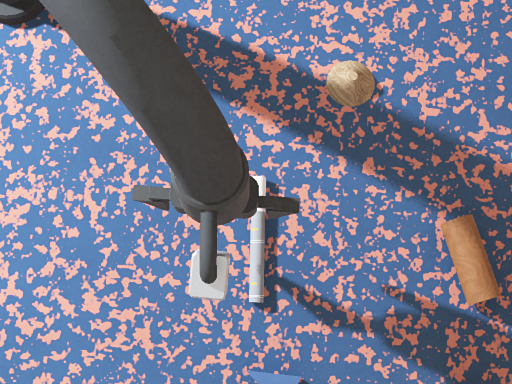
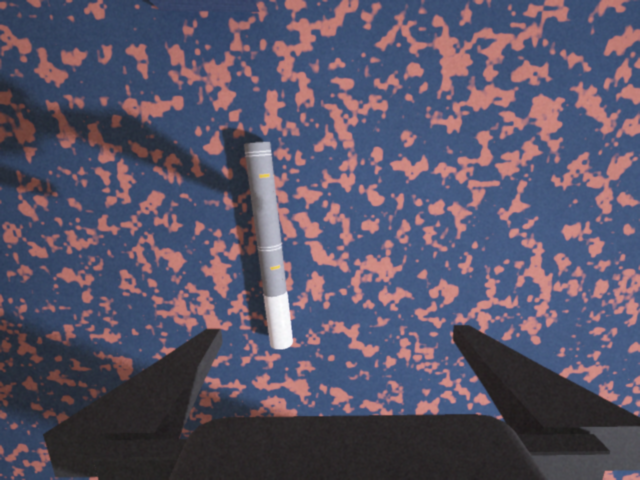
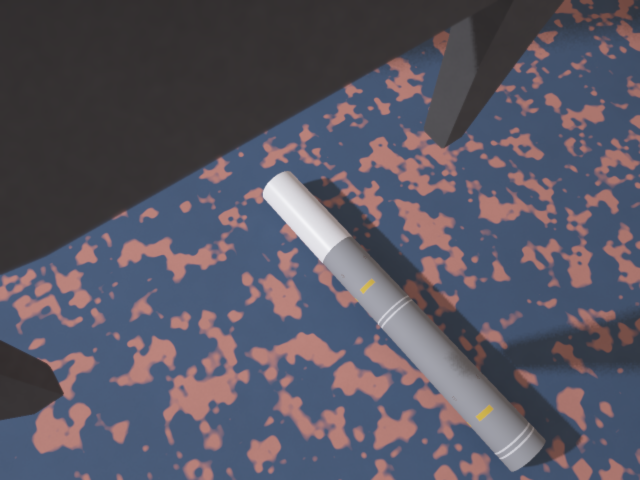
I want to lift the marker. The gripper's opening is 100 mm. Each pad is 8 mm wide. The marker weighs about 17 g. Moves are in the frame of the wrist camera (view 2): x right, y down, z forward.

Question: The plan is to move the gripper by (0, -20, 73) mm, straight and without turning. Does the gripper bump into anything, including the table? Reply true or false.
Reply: false
